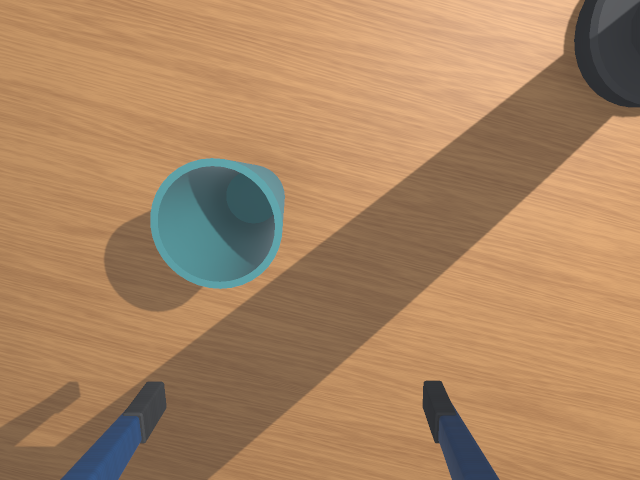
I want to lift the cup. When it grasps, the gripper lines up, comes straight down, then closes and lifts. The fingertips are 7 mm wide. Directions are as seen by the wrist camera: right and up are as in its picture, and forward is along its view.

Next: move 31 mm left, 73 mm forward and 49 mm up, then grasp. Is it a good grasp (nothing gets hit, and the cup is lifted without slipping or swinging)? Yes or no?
Yes

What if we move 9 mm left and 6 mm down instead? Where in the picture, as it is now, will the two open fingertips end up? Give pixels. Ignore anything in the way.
[139, 412] and [396, 412]

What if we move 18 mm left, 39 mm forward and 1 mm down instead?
[155, 365] and [358, 364]
